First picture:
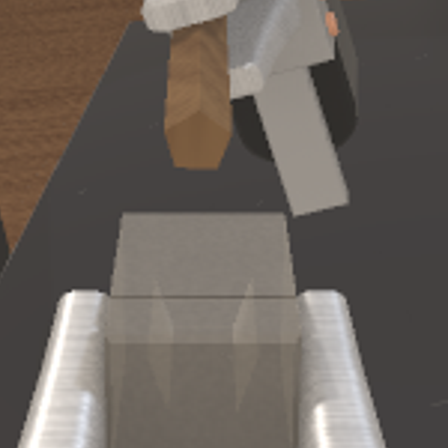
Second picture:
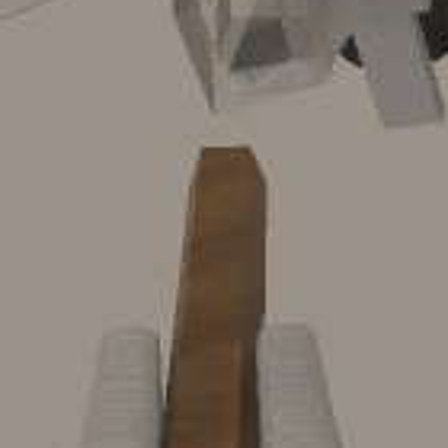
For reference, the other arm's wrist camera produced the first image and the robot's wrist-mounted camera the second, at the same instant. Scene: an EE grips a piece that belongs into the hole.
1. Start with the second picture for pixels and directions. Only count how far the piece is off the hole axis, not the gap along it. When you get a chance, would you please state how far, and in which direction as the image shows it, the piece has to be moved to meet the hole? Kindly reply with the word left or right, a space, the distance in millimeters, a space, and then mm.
right 4.6 mm

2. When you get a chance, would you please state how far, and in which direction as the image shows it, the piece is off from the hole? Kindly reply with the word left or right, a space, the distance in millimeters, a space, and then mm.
left 4.6 mm

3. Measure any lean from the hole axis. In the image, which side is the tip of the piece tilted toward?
Right

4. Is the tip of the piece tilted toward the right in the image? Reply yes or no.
yes

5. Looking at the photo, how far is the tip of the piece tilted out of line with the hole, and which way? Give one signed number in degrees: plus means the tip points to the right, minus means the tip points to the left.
3.6°
